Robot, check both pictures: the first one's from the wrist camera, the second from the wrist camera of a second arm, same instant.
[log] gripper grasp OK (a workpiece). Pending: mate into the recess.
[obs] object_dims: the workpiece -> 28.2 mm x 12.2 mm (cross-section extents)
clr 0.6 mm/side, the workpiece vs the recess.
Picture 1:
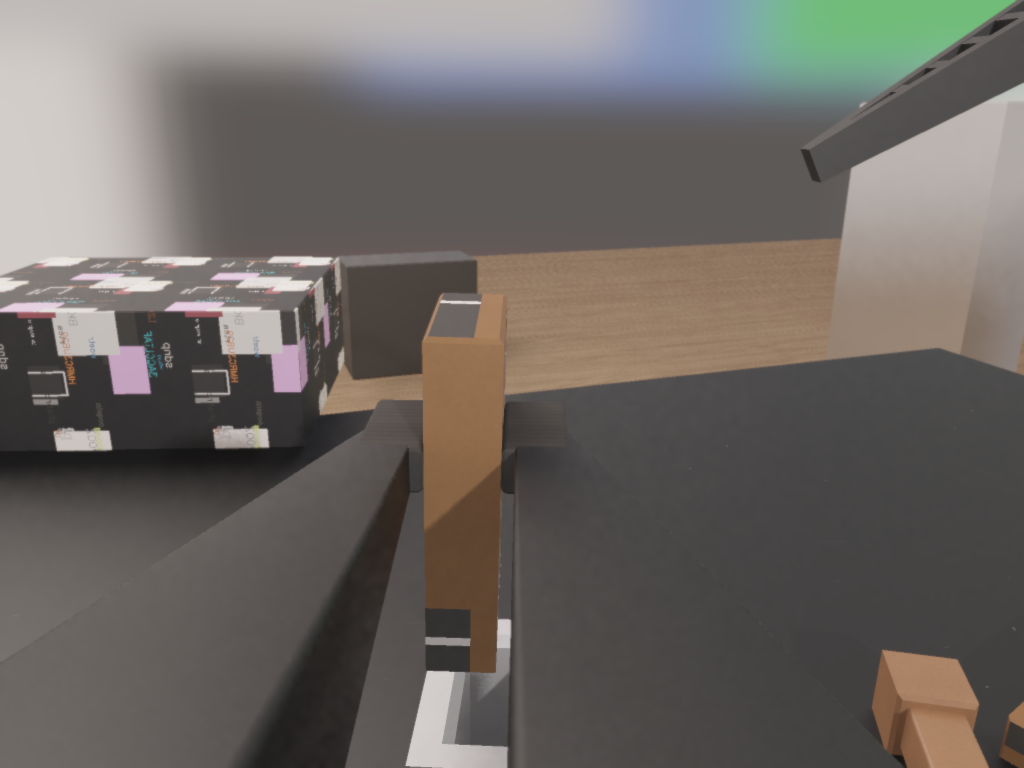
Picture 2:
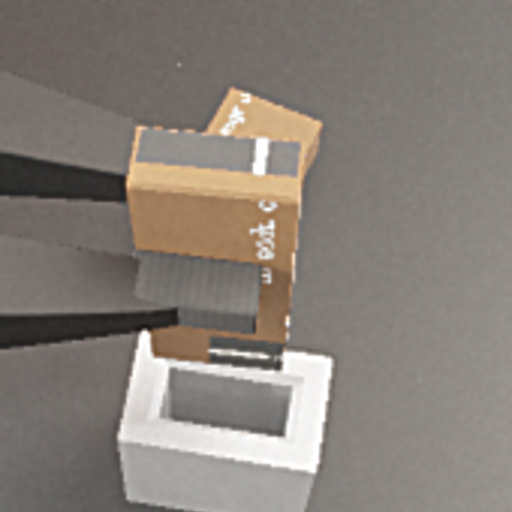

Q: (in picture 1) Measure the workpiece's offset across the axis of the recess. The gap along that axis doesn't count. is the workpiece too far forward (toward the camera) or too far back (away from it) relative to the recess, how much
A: too far forward, 2.2 mm
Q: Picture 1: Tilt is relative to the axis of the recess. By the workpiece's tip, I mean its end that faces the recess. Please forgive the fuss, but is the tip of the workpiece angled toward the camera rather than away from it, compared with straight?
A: No
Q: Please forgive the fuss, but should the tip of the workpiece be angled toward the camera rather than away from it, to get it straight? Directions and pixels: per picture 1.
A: Yes
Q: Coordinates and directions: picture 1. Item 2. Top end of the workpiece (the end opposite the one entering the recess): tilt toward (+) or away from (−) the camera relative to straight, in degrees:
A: 2.2°
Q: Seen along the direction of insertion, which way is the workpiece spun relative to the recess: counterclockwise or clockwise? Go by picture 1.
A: It's spun counterclockwise.
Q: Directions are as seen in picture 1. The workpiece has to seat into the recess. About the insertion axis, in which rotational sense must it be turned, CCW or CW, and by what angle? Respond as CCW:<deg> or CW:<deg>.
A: CW:2.1
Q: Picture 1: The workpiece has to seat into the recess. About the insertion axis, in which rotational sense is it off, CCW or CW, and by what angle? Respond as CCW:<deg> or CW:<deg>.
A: CCW:2.1
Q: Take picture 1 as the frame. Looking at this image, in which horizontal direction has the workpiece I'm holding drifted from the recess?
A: To the left.
